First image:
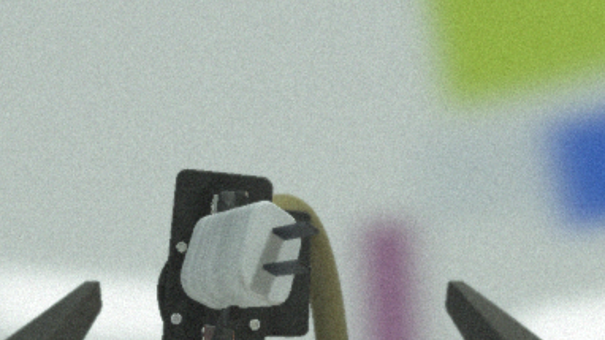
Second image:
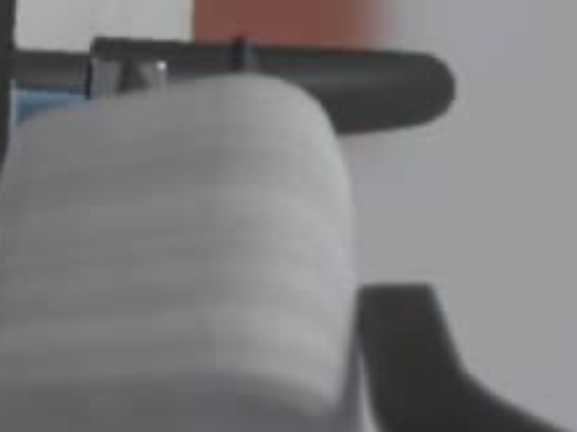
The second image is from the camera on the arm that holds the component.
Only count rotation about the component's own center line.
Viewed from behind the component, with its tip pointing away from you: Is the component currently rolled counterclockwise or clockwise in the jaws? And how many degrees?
Counterclockwise, 14°
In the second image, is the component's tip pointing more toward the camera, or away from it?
Away
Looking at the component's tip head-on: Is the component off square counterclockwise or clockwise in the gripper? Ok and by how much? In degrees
Clockwise, 14°
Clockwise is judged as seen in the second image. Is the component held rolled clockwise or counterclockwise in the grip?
Counterclockwise
